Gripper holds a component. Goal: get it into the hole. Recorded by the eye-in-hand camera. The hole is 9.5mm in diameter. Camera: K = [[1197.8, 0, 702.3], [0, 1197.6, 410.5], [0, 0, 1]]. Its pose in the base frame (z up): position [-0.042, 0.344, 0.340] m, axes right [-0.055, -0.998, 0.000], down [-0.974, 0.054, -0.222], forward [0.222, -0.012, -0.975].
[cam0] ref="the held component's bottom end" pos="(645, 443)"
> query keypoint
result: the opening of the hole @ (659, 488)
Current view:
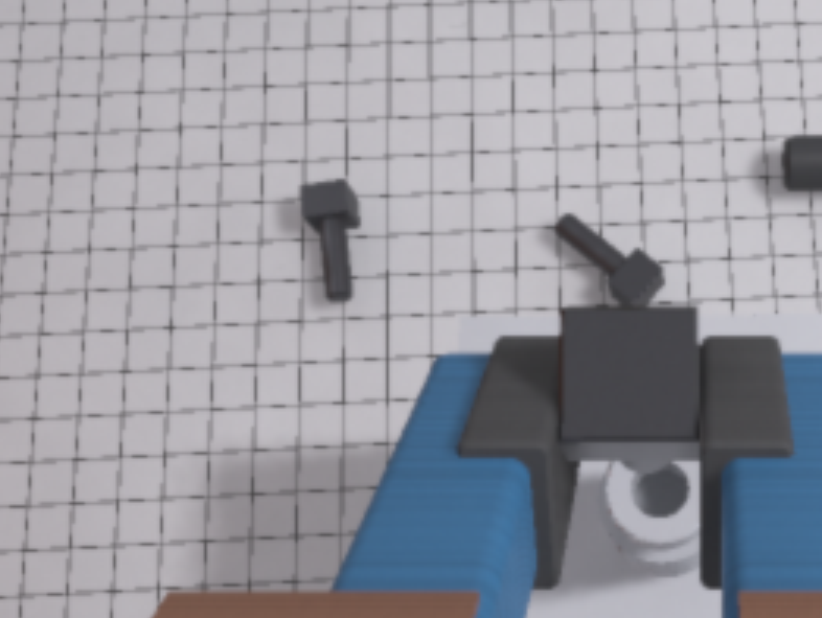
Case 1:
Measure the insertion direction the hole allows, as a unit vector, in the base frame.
[0.00, 0.00, -1.00]

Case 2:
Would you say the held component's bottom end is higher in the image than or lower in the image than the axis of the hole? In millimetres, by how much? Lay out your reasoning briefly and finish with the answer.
Leading end at (645, 443), hole at (659, 488)
Gap along the axis ≈ 44.1 mm
Pushed straight in, it lands at (658, 497)
Its miss has a component of 9.0 px toward the bottom of the picture
Scale that way ≈ 6.2 px/mm
Offset = 9.0 / 6.2 = 1.5 mm
So: lower, 1.5 mm

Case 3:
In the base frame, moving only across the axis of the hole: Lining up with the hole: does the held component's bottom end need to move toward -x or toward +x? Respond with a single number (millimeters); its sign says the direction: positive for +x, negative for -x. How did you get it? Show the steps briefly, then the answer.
Move to the right ≈ 0.2 mm, along [-0.05, -1.00, 0.00]
Move toward the bottom of the picture ≈ -1.4 mm, along [-1.00, 0.05, 0.00]
x: 0.2 × -0.05 + -1.4 × -1.0 = 1.4 mm
So: 1.4

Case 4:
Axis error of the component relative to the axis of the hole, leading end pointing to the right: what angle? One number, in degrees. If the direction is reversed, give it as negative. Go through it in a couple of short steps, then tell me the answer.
Leading end at (645, 443)
30 mm back along its center line: (631, 384)
If it were straight, that would be at (631, 384)
The difference has a component of 0.0 px to the left
At about 10.08 px/mm, that's 0.0 / 10.08 = 0.0 mm
Its upper end leans asin(0.0 / 30) = 0° that way
So: 0

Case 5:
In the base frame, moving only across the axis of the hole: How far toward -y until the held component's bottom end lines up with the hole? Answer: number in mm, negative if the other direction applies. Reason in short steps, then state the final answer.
Move to the right ≈ 0.2 mm, along [-0.05, -1.00, 0.00]
Move toward the bottom of the picture ≈ -1.4 mm, along [-1.00, 0.05, 0.00]
y: 0.2 × -1.0 + -1.4 × 0.05 = -0.3 mm
So: 0.3

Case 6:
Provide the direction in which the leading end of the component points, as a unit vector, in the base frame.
[0.00, 0.00, -1.00]

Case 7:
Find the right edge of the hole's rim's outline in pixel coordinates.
(689, 488)

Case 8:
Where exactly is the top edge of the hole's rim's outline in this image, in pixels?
(660, 459)

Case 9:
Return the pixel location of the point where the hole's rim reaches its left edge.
(630, 488)

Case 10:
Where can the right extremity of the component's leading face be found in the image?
(670, 443)

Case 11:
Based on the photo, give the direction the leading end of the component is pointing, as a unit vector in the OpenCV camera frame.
[0.00, 0.22, 0.97]

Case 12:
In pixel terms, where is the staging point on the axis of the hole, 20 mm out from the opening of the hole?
(654, 466)
